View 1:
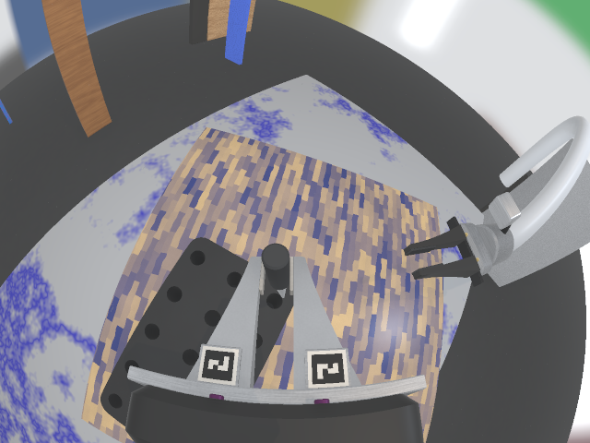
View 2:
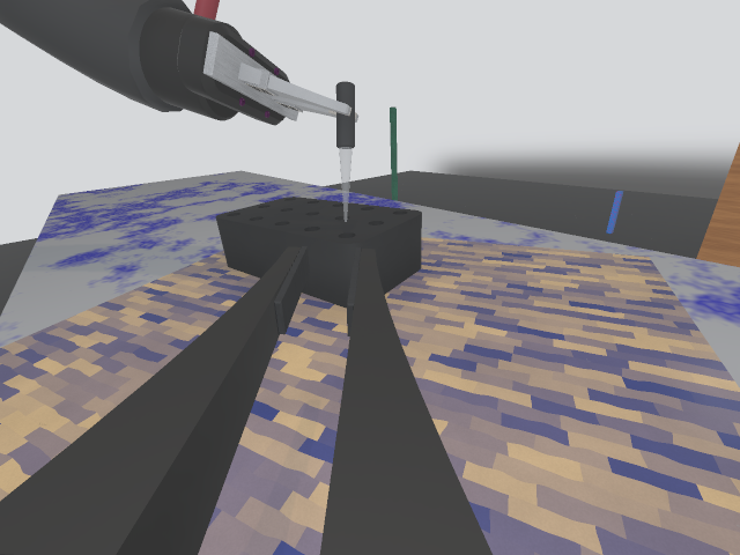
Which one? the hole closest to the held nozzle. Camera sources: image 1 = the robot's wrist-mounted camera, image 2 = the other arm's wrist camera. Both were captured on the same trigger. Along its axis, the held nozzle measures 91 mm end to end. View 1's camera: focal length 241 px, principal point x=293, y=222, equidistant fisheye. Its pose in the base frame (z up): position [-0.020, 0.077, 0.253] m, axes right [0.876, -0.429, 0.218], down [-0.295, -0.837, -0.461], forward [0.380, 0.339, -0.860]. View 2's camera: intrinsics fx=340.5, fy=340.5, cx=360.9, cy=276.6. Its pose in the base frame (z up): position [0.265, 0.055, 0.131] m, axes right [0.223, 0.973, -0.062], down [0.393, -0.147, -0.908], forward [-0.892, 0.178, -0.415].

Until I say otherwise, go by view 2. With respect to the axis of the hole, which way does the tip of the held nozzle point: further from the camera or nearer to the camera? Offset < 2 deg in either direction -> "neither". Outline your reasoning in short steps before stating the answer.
If it were straight, the held nozzle would be seen about 75° from end-on
It's seen about 87° from end-on
Its rear end leans 87 - 75 = 12° further from the camera, so its tip points nearer to the camera
=> Nearer
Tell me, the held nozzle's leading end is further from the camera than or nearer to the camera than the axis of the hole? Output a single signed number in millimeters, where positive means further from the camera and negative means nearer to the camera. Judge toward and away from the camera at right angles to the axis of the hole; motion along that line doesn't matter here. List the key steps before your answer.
View 2: tip at x=345, y=221, hole at x=347, y=235
View 1: tip at x=283, y=297, hole at x=274, y=300
Let g be the gap along the axis, d the offset away from view 2's camera, and s the offset to the right in view 2
s ≈ -0.1 mm
In view 2 it looks 9.9 mm out along the axis: 0.95 g + 0.3 d = 9.9
In view 1 it looks 6.9 mm out along the axis: 0.22 g - 0.82 d + 0.52 s = 6.9
Solving: g = 12.1 mm, d = -5.2 mm
=> -5.2
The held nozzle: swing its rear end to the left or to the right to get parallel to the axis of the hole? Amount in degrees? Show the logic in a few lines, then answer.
Tip at x=345, y=221
50 mm back along its center line: x=345, y=149
If it were straight, that would be at x=339, y=148
The difference has a component of 6.0 px to the right
At about 1.47 px/mm, that's 6.0 / 1.47 = 4.1 mm
Its rear end leans asin(4.1 / 50) = 5° that way, so its tip points to the left
=> Left, 5 deg
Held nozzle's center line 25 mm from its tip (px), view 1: x=281, y=290
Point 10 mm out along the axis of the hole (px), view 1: x=276, y=299
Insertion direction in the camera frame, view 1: [-0.22, 0.46, 0.86]
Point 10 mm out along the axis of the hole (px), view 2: x=345, y=222
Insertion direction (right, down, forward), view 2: [0.06, 0.91, 0.41]
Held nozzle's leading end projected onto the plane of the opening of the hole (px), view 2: x=347, y=237
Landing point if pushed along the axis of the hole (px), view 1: x=280, y=299
